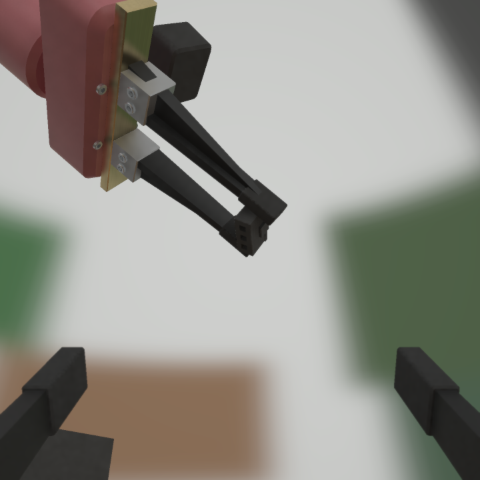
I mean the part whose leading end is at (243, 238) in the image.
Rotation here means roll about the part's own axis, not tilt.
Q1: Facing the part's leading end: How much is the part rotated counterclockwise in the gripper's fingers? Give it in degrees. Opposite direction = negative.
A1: 25.8
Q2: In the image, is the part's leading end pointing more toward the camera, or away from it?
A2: toward
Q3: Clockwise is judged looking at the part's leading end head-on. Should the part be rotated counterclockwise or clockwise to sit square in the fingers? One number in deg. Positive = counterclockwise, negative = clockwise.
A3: -25.8
